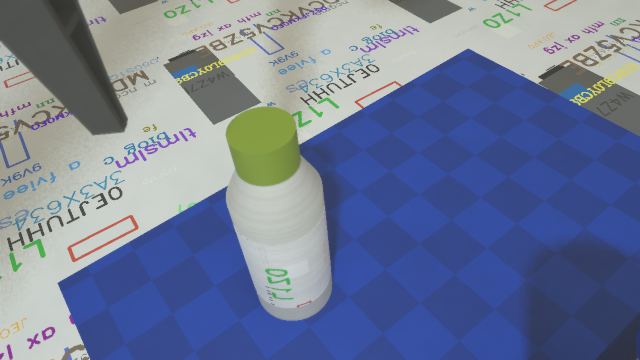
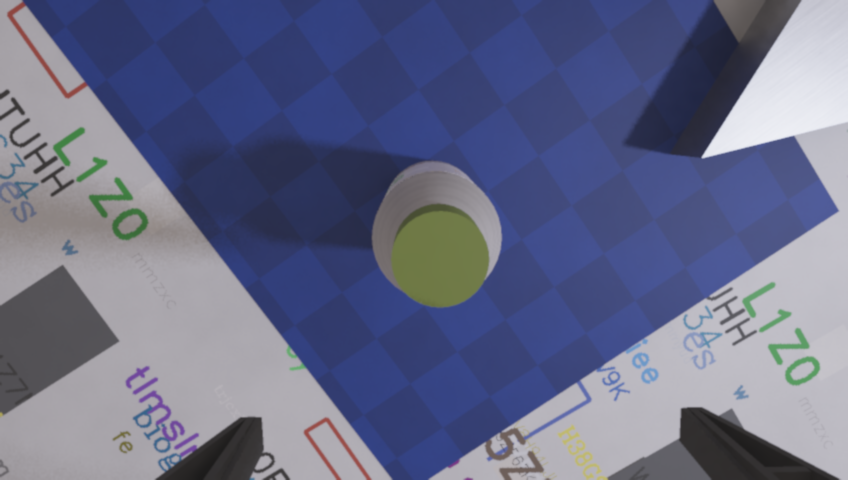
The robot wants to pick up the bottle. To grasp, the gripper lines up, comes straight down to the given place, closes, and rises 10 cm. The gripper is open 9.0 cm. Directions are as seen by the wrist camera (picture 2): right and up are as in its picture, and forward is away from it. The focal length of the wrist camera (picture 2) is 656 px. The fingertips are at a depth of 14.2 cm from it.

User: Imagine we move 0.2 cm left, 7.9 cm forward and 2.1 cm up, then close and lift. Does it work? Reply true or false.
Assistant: false
